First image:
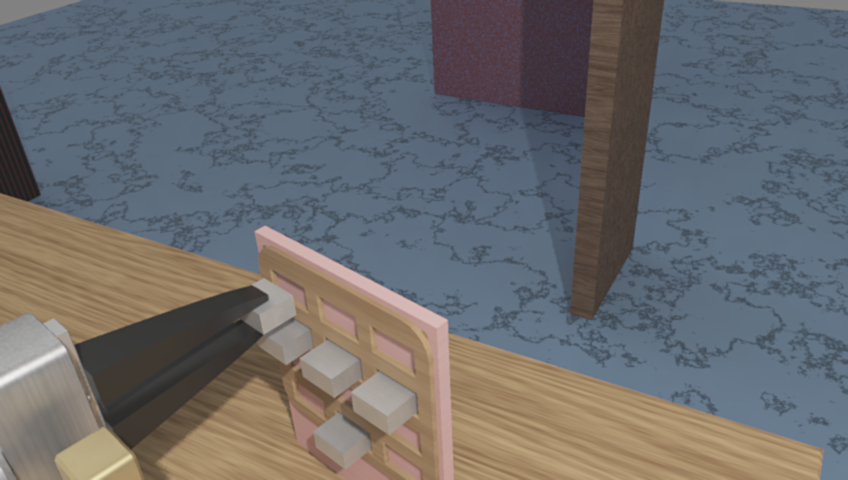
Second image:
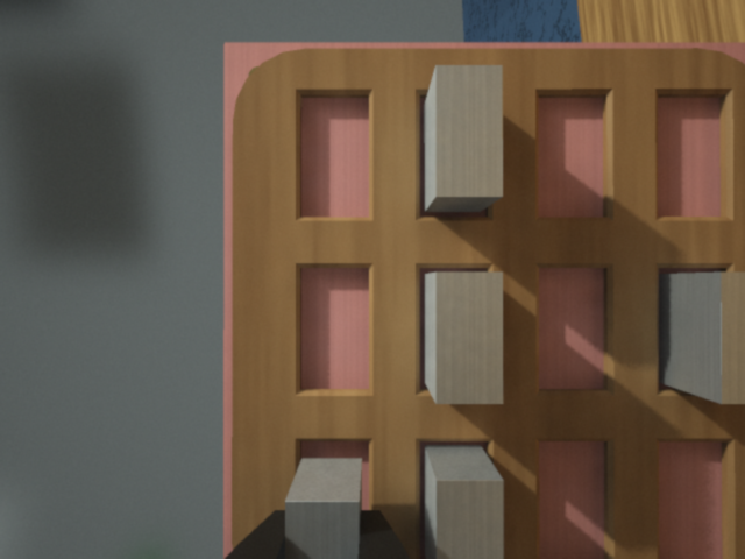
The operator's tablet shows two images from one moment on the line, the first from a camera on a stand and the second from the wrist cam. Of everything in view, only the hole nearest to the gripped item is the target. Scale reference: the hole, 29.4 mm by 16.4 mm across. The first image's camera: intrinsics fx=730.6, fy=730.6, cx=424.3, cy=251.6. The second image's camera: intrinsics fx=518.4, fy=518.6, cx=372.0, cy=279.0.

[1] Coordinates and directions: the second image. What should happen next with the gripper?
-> It's lined up and straight, so push it straight in.
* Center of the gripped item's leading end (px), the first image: [280, 296]
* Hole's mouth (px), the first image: [288, 291]
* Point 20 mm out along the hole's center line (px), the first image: [260, 307]
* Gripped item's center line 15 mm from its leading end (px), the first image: [258, 308]
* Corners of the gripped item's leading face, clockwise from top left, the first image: [263, 278], [292, 295], [296, 314], [267, 296]
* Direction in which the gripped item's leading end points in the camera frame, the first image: [0.68, -0.43, 0.60]
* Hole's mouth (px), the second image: [334, 504]
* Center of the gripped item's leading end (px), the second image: [331, 517]
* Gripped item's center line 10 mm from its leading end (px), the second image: [328, 539]
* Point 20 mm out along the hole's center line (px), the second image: [326, 548]
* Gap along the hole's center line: 6 mm
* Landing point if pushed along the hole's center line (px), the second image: [334, 504]
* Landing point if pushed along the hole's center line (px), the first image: [288, 291]
